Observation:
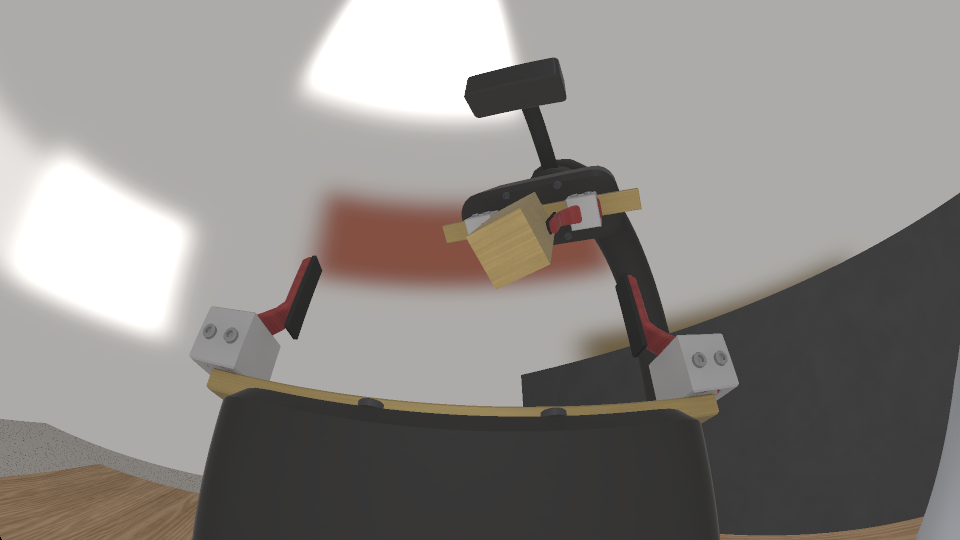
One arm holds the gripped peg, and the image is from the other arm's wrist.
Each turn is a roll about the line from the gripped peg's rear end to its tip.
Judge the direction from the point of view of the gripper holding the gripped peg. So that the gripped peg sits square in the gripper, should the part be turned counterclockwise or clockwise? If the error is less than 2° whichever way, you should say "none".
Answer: counterclockwise
